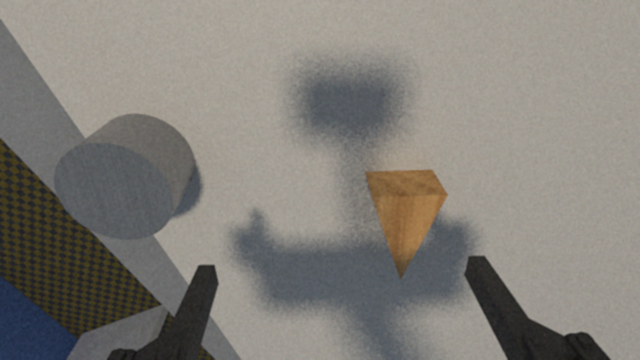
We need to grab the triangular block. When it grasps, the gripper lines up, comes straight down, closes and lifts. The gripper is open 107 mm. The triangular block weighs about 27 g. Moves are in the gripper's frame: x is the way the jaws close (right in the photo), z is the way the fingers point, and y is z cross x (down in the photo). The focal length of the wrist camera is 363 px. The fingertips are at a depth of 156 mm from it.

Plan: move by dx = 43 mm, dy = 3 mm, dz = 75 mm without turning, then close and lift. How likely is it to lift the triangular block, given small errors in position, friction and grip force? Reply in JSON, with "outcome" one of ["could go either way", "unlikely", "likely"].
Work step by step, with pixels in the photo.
Open fingertips: (315, 188) and (489, 182)
Their height above the table: 15 mm
Way in: clear.
The fingers overlap it by 16 mm from their tips.
Width at the pads: 43 mm
Once gripped, the pads press on it head-on.
Weight: about 27 g
Center of mass: (400, 212), 20 mm horizontally from the middle of where it's gripped
The pads can hold that.
Answer: {"outcome": "likely"}

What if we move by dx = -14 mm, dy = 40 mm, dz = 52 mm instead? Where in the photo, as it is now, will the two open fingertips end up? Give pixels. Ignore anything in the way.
(223, 262) and (399, 256)

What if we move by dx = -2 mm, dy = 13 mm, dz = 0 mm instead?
(218, 296) and (457, 288)

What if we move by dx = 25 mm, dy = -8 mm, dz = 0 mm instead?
(273, 257) and (527, 249)

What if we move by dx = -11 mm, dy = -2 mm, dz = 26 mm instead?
(205, 233) and (423, 226)

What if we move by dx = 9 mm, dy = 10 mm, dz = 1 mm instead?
(242, 289) and (482, 281)

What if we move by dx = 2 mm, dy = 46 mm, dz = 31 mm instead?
(245, 295) and (434, 288)

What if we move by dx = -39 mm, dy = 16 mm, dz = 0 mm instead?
(135, 303) and (373, 295)

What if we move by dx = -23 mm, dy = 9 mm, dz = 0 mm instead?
(167, 290) and (410, 282)
